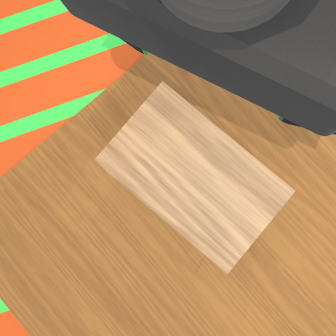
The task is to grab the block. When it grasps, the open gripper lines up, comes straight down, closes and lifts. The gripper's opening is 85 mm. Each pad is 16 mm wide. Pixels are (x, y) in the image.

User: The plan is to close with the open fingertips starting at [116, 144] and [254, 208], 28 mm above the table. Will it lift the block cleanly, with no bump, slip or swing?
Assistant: No.
